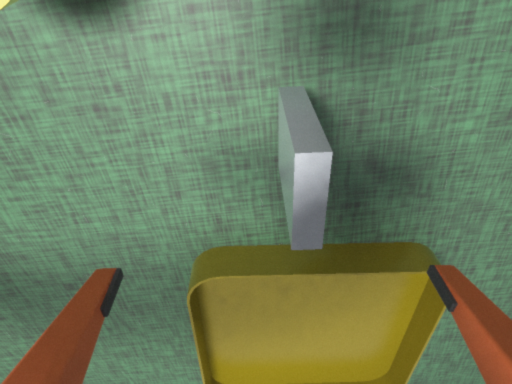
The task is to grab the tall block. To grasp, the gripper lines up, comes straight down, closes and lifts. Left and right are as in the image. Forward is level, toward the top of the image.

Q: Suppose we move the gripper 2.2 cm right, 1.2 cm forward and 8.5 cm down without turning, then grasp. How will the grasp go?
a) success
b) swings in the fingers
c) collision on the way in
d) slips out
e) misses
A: a

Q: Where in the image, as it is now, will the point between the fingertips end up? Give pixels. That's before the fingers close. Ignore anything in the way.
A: [307, 129]

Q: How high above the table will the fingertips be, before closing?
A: 6.0 cm

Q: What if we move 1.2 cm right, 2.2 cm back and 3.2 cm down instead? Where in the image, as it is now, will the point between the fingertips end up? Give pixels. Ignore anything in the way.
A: [296, 248]

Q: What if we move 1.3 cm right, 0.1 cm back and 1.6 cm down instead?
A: [308, 239]
